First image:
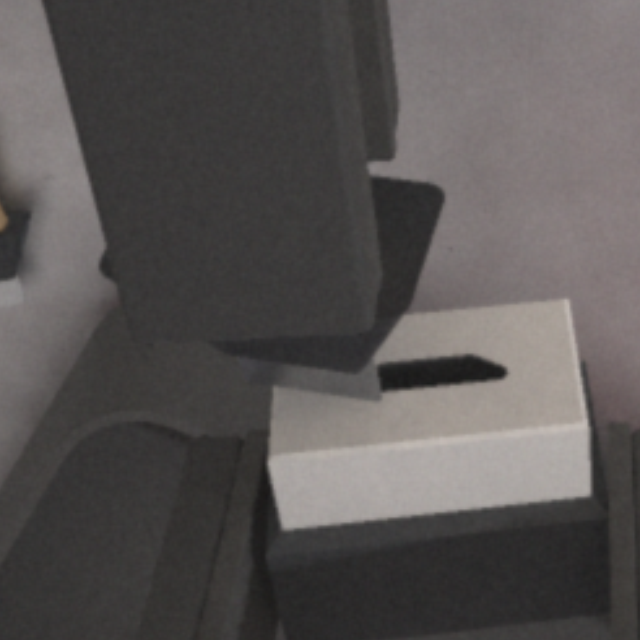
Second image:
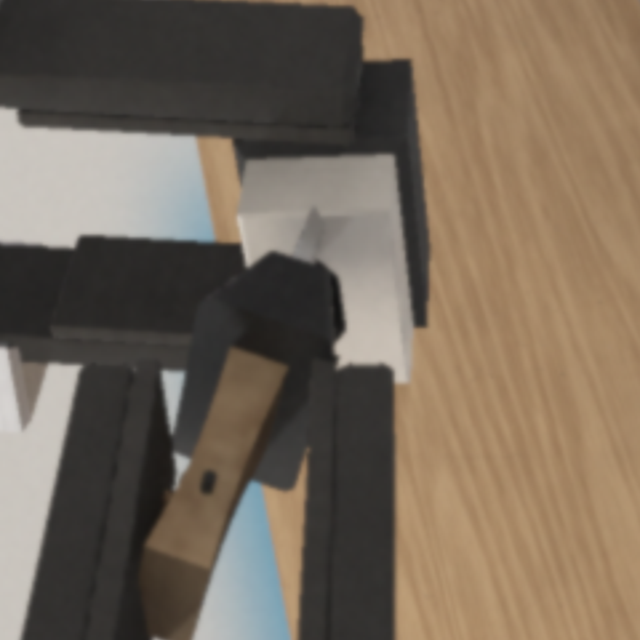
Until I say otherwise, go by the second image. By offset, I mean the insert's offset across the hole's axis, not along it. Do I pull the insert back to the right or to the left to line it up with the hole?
right

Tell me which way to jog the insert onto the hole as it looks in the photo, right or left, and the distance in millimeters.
Right, 2.2 millimeters

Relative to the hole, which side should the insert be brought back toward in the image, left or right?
Right

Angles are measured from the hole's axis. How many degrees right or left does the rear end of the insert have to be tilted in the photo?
11° right.

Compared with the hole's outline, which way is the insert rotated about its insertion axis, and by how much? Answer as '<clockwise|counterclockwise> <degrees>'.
clockwise 17

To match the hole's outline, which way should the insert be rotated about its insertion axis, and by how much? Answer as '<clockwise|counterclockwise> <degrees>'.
counterclockwise 17

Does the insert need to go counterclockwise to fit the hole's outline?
Yes

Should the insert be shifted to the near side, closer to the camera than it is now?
No

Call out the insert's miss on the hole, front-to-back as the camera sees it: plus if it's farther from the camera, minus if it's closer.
-8.6 mm
